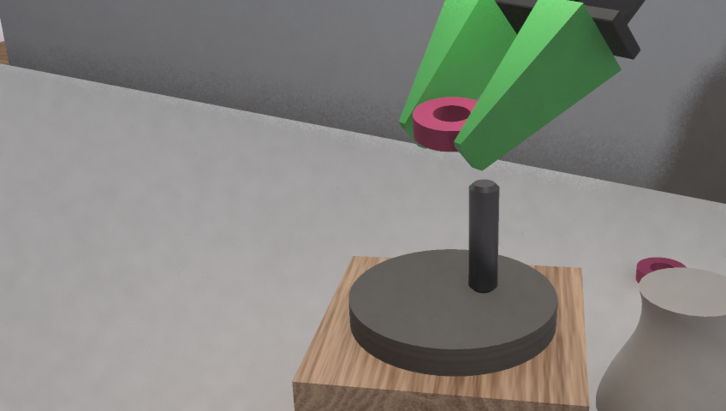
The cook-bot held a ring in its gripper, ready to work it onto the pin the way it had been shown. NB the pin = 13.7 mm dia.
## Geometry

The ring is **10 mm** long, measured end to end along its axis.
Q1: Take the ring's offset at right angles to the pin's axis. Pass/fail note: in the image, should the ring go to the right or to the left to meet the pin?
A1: To the right

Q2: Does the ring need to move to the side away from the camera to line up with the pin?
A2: Yes

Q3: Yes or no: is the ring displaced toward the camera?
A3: Yes

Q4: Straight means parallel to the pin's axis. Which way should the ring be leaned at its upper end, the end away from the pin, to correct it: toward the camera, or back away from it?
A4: Back away from it

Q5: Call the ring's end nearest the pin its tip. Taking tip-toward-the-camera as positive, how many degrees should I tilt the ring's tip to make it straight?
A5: 9 degrees
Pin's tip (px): (484, 183)
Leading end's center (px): (451, 134)
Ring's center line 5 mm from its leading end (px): (451, 123)
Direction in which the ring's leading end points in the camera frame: [0.05, 0.86, 0.52]
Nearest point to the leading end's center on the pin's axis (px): (484, 130)
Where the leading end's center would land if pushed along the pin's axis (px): (451, 187)
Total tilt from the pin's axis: 9°
